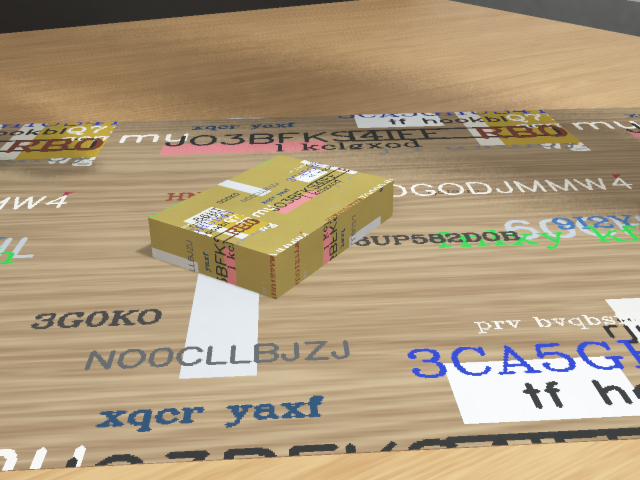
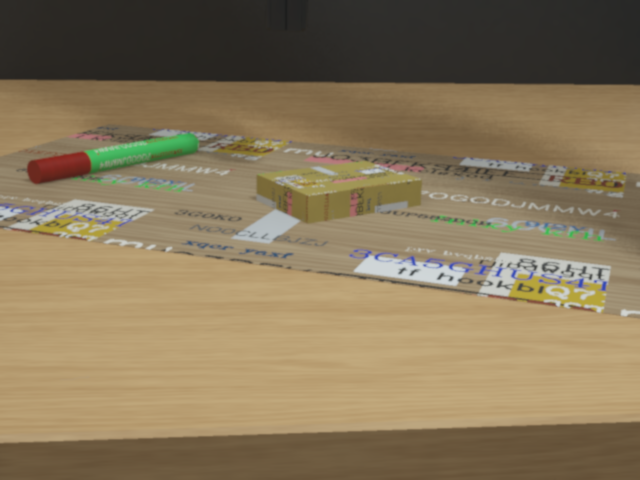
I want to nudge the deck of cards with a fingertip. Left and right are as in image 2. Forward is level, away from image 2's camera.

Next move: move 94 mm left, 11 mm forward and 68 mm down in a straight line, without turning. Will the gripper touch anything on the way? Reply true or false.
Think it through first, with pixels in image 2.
Path of the gripper's tip: [286, 30] to [150, 126]
Height above the table: 101 mm to 33 mm
Nothing is in the way.
Answer: false
